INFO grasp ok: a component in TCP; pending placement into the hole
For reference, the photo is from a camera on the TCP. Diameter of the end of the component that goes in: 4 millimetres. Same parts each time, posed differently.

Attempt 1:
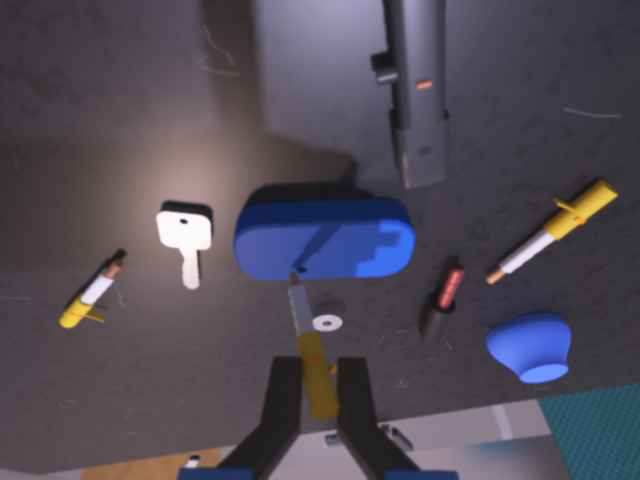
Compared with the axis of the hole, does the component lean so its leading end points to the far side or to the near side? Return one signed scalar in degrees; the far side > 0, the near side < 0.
+16
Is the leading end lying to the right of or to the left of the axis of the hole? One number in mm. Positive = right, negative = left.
-4

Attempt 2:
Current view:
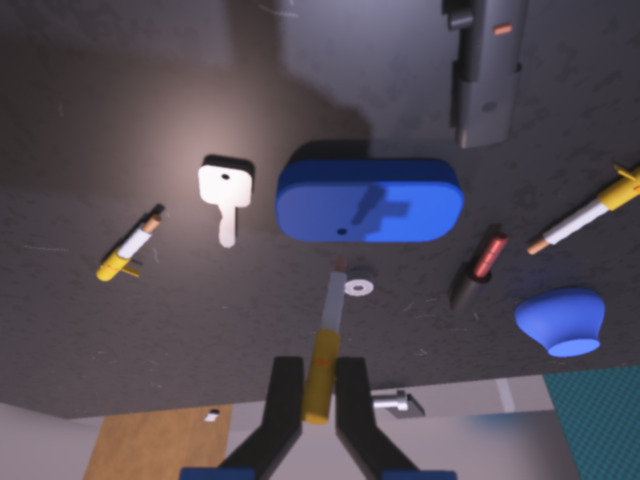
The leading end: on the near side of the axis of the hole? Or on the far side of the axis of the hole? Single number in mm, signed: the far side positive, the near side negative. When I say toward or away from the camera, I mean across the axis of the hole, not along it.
+3
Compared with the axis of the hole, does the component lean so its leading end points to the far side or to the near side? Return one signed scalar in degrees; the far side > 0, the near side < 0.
+10
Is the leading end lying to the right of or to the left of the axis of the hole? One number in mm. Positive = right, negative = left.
0

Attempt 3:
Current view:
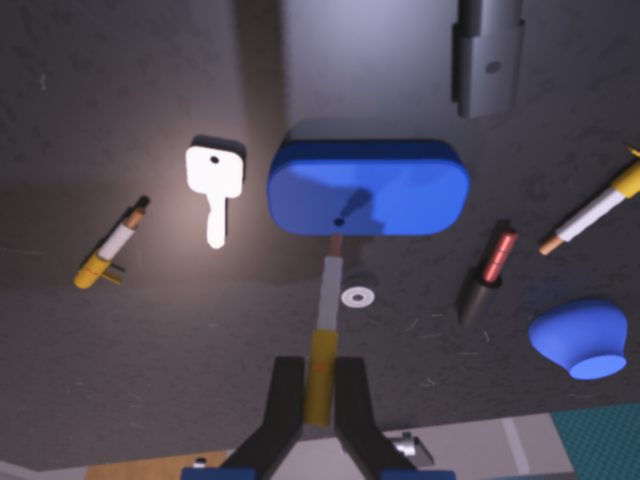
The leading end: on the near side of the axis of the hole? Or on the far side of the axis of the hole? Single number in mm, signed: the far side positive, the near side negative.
+1
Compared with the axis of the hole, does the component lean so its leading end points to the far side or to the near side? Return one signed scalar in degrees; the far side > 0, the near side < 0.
-16
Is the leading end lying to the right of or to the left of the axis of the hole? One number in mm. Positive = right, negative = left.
-1

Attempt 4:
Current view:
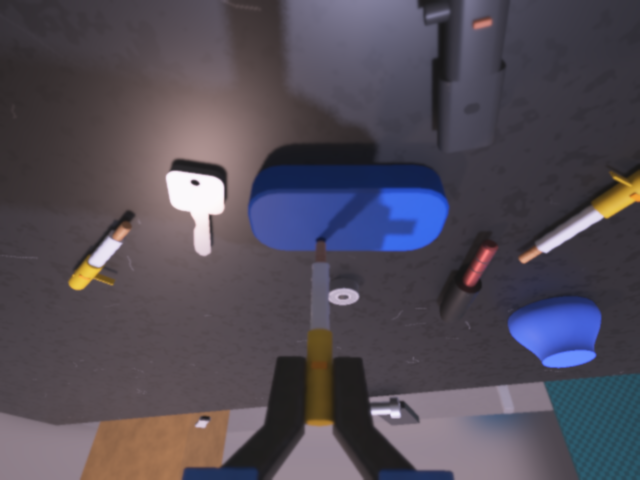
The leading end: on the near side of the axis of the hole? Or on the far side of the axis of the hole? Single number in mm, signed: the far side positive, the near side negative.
0
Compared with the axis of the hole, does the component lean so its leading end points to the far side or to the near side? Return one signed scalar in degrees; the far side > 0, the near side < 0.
0
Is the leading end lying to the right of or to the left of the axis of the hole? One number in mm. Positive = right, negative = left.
0

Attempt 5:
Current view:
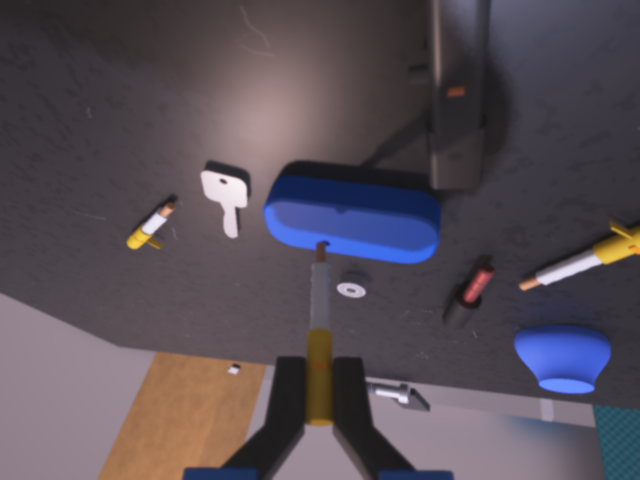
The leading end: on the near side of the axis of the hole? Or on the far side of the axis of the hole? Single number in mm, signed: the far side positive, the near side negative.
-16
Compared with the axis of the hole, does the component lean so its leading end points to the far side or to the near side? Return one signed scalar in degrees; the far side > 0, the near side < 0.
+7

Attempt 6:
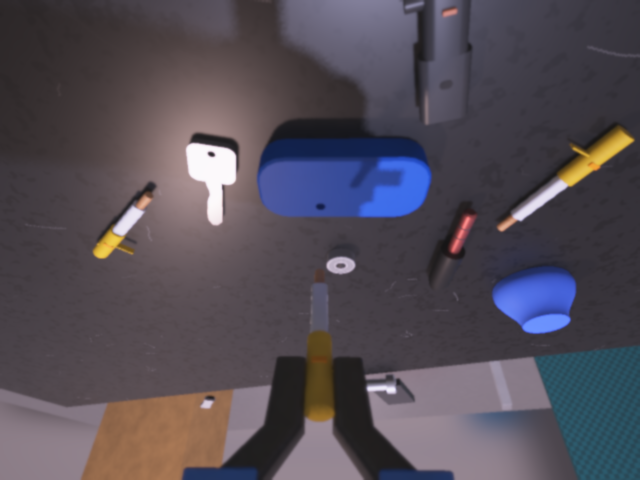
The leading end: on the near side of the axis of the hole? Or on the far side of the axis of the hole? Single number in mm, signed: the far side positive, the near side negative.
+10
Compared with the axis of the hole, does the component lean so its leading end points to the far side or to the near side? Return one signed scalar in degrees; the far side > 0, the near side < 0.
+20
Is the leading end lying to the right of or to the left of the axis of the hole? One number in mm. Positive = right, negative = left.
0

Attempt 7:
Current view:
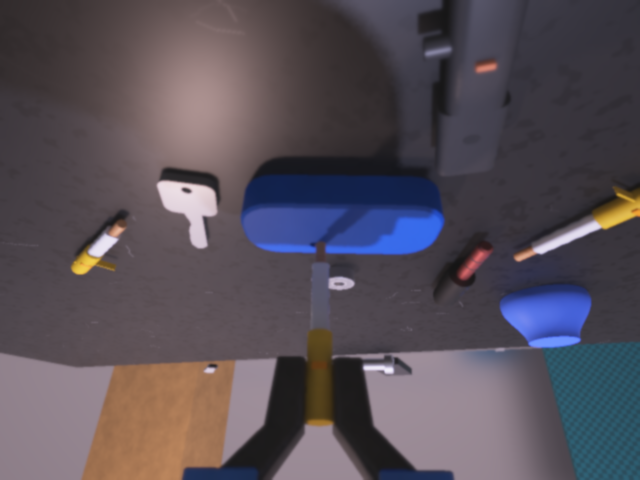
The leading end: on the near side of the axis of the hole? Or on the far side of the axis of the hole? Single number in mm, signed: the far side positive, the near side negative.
-1
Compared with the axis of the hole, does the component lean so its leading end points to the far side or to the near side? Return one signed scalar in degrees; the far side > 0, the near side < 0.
+10
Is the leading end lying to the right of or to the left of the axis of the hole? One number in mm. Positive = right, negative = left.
+2

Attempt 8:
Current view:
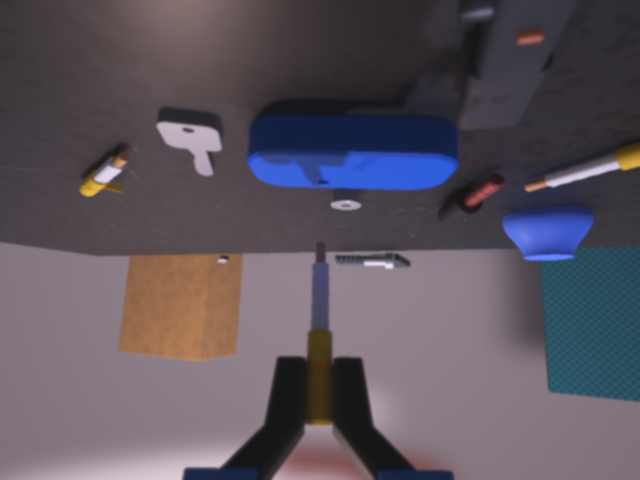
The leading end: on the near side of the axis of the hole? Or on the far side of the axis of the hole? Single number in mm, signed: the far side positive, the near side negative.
+5
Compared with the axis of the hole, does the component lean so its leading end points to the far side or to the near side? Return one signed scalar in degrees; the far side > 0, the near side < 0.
+28
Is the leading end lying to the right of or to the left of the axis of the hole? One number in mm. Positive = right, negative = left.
0
